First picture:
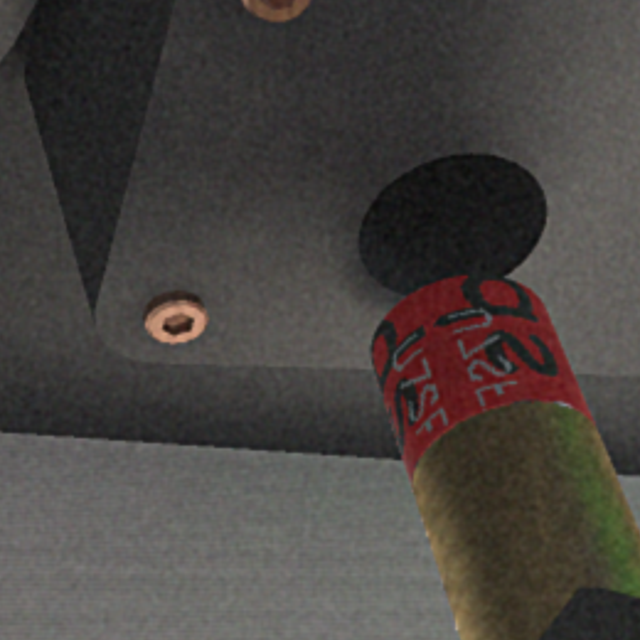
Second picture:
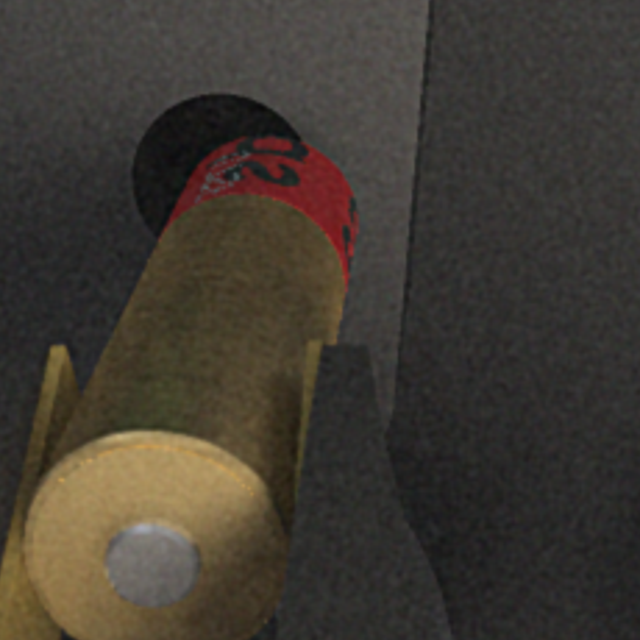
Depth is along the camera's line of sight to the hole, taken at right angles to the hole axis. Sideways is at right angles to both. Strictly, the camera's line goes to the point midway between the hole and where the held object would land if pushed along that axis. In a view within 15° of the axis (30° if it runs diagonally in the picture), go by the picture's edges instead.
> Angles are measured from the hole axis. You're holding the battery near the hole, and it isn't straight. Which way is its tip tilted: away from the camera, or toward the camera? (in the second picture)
toward

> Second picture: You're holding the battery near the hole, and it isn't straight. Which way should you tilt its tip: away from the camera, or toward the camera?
away

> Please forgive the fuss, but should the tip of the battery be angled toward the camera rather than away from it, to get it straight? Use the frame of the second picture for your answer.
No

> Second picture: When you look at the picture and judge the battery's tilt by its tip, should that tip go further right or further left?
The tip should go further right.

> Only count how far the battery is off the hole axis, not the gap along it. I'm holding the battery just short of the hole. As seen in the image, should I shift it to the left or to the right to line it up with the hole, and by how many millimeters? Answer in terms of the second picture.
To the left, 5 mm

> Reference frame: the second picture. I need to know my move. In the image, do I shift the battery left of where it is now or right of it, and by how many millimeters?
Left of it, 5 mm

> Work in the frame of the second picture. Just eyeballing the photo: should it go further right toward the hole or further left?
It should go further left.
